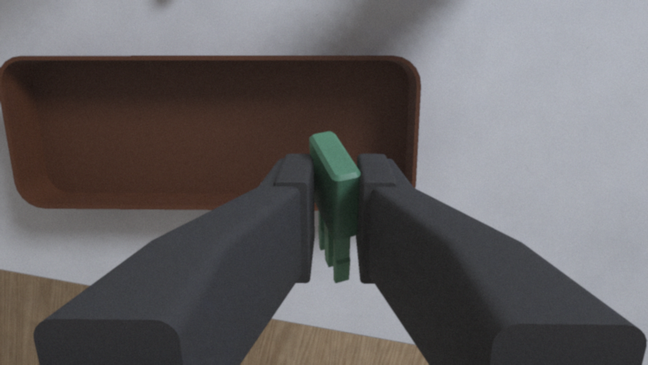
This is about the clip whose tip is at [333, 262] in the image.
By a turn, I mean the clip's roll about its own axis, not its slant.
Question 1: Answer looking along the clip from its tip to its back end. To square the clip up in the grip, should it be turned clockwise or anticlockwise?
anticlockwise

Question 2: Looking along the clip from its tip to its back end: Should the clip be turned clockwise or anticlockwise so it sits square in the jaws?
anticlockwise

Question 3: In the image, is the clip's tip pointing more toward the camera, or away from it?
away
